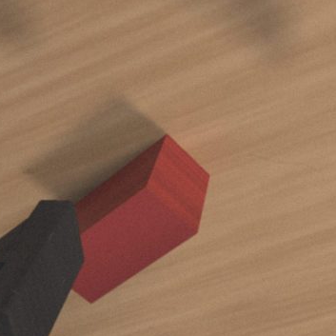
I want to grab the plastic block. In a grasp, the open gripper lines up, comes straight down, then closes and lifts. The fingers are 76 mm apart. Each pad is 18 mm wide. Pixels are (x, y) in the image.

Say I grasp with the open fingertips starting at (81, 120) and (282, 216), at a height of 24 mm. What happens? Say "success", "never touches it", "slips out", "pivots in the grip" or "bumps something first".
slips out
